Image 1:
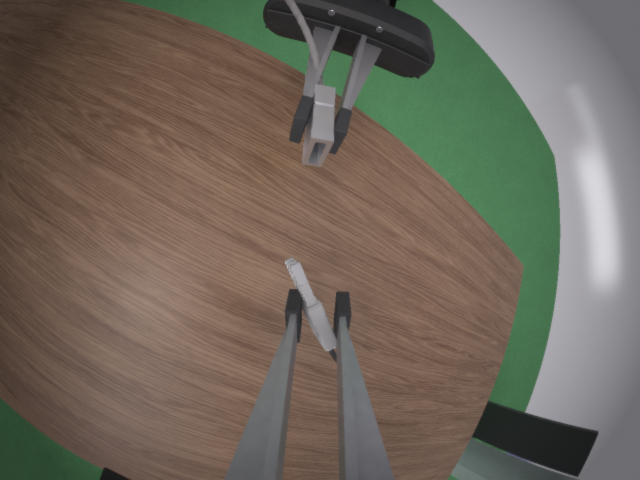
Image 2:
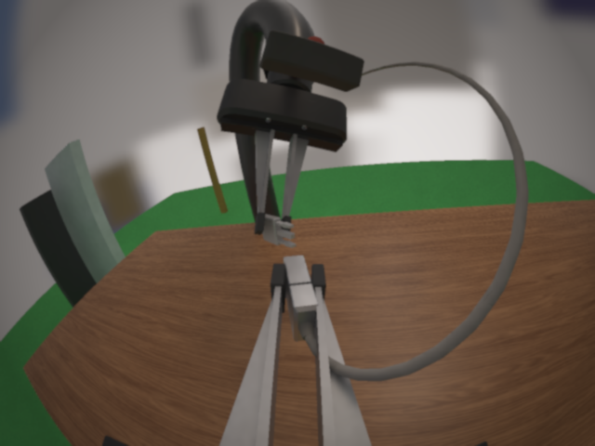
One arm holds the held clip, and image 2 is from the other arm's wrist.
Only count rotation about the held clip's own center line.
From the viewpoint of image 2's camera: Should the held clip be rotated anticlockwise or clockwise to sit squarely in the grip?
Clockwise
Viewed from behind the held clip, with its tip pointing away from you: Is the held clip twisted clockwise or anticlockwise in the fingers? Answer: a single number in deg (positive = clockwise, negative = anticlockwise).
19
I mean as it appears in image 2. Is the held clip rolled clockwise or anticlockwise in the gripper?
Anticlockwise
